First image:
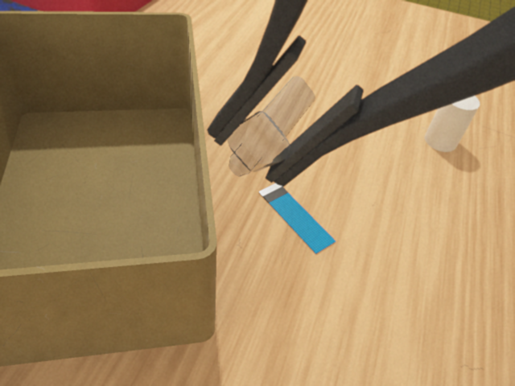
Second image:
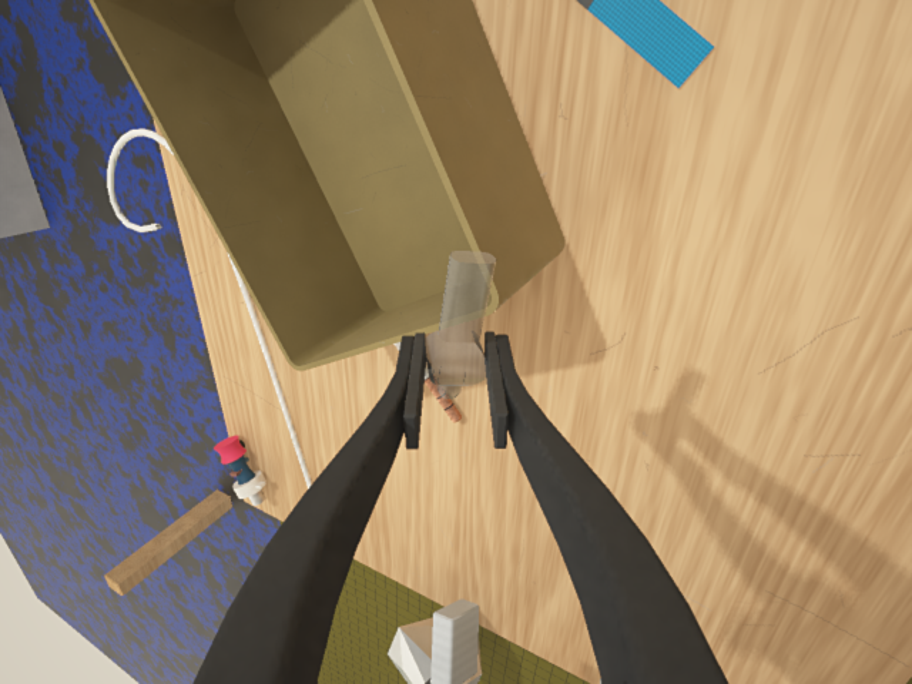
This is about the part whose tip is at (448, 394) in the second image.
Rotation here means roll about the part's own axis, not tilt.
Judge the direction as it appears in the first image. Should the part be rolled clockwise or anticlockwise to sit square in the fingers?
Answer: anticlockwise
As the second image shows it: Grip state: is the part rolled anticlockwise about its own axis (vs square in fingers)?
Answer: yes
